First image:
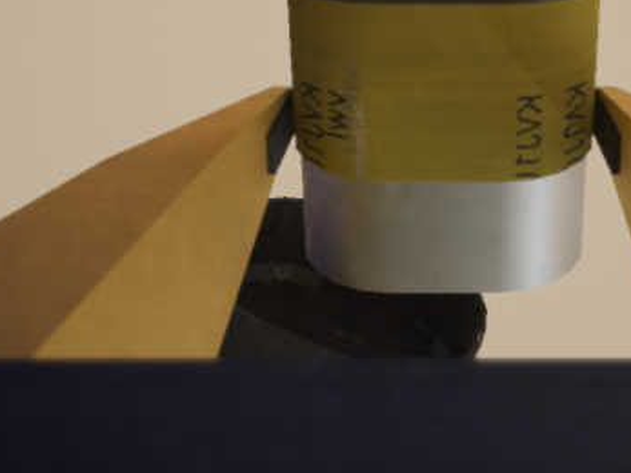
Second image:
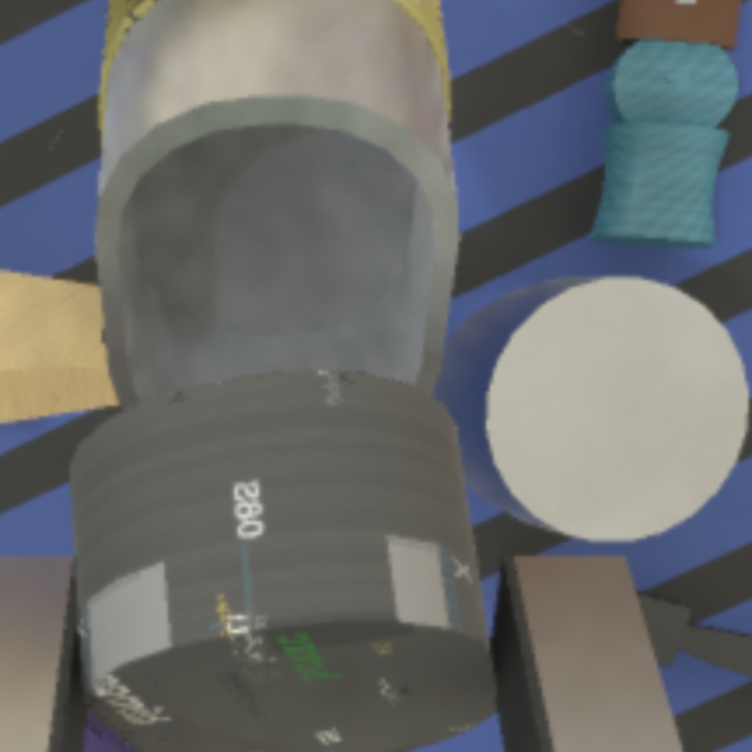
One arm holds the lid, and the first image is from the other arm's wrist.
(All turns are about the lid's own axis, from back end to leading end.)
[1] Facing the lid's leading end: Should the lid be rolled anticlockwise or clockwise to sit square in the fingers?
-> anticlockwise
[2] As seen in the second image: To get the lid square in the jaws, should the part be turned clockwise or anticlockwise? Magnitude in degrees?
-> clockwise, 11 deg
